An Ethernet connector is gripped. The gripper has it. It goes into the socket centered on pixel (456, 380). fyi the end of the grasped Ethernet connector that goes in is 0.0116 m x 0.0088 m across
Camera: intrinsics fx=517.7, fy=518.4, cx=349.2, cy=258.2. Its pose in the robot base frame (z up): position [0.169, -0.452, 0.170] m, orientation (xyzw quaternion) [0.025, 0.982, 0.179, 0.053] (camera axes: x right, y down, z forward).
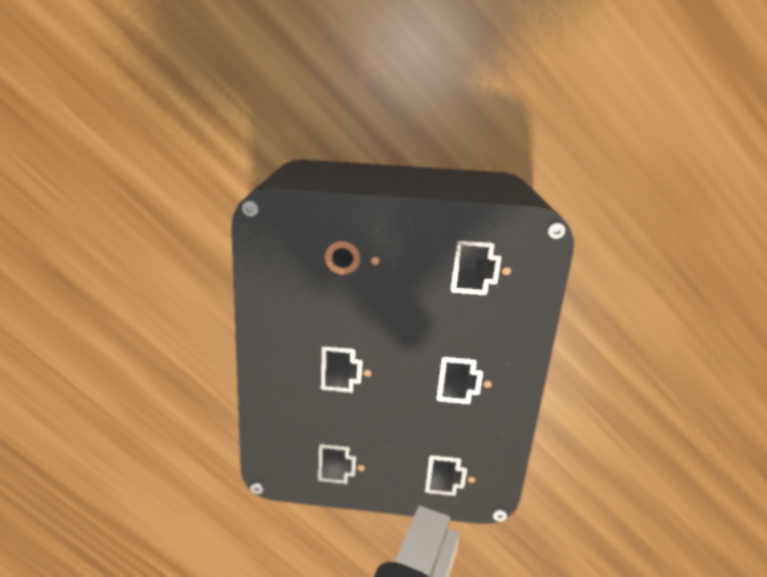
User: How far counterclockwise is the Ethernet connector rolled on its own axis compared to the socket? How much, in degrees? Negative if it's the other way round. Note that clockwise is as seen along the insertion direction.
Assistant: 2
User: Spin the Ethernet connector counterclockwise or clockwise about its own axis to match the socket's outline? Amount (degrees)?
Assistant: Clockwise, 2°
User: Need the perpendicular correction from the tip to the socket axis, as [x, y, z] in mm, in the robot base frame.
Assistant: [-9.0, -8.1, 0.0]
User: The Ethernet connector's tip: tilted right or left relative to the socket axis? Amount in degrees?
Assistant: Right, 19°
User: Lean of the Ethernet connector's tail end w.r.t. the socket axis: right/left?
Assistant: Left
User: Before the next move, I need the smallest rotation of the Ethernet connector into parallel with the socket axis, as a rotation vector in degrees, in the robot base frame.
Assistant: [-2, -20, 0]
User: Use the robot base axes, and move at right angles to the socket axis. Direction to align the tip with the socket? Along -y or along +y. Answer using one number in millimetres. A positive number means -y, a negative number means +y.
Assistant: 8.1
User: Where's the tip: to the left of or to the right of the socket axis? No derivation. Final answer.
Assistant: Left
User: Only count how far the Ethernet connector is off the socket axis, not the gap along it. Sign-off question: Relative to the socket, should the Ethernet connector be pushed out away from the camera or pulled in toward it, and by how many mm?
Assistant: In toward the camera, 7.3 mm
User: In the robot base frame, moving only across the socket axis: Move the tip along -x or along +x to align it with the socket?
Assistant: -x
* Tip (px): (433, 531)
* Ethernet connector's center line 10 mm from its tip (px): (418, 570)
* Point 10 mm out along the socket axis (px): (459, 402)
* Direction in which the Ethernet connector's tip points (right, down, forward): [0.42, -0.32, 0.85]
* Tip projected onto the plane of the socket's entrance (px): (424, 404)
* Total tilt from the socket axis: 20°
